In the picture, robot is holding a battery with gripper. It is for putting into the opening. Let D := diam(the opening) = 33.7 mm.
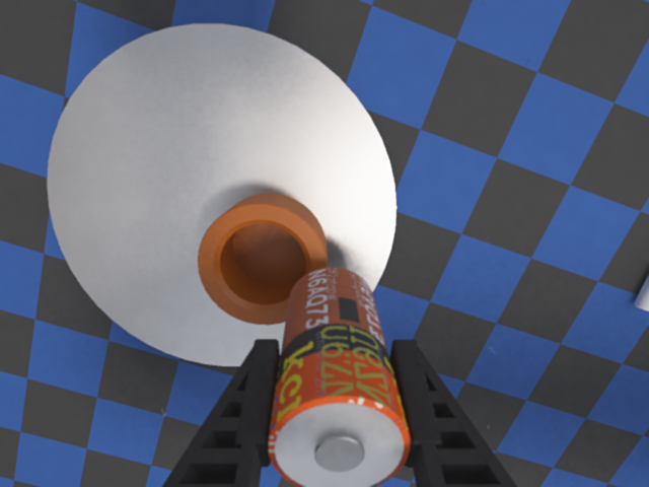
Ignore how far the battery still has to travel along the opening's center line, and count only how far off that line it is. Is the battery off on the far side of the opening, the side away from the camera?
Yes

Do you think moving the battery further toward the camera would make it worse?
No

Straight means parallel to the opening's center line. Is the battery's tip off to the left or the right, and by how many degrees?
The left, 1.9°

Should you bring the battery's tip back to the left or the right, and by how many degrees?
The right, 1.9°

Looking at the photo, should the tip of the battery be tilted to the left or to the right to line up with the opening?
To the right.

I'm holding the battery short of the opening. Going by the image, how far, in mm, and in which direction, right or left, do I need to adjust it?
28.5 mm, left

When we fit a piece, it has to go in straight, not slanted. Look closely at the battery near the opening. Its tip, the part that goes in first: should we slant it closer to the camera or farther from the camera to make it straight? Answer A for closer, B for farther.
B
